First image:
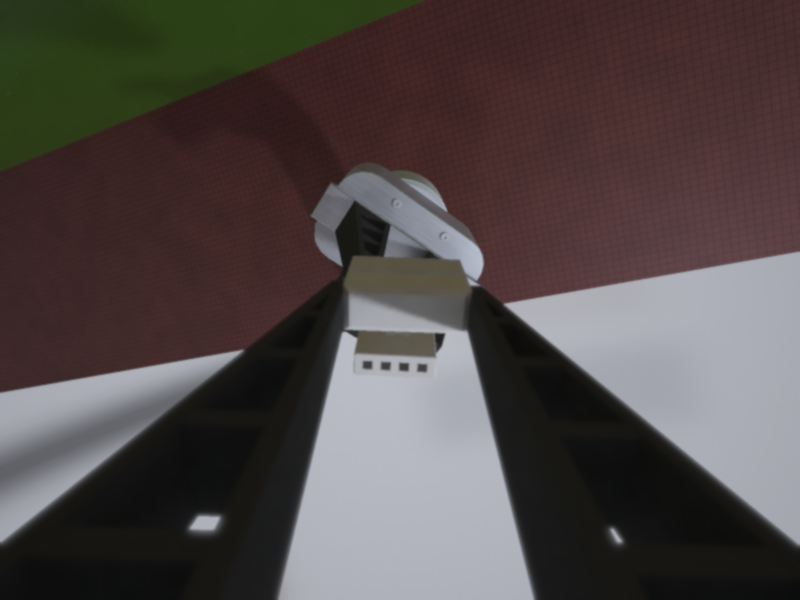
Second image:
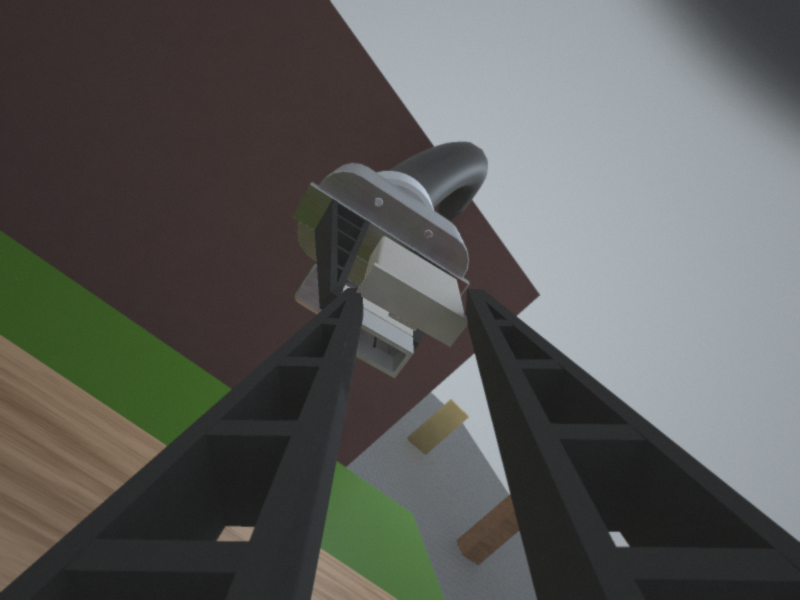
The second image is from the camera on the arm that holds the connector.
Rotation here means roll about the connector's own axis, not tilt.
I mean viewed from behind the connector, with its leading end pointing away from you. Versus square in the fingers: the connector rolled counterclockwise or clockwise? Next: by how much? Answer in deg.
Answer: 31.8° clockwise

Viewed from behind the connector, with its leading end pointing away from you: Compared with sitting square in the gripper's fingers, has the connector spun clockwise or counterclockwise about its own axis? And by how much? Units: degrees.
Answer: 31.8° clockwise

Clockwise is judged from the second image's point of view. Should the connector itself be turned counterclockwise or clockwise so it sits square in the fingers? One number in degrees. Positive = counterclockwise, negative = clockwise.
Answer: 31.8

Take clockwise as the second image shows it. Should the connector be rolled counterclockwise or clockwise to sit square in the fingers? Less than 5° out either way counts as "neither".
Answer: counterclockwise
